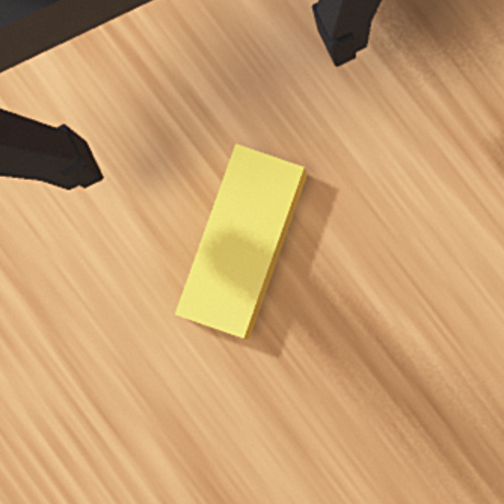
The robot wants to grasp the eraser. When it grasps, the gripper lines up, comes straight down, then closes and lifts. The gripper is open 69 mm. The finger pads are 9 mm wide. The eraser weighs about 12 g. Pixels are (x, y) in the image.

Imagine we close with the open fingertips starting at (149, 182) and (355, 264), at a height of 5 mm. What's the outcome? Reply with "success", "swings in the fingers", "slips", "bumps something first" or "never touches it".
success
